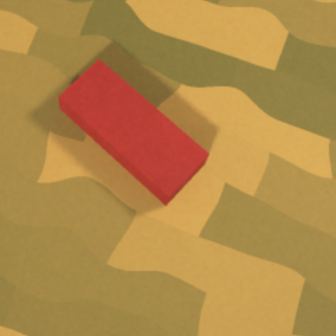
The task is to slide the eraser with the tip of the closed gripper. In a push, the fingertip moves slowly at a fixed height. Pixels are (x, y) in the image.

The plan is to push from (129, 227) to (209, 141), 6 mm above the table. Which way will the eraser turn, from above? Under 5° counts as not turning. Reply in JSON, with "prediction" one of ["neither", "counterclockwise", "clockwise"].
{"prediction": "counterclockwise"}
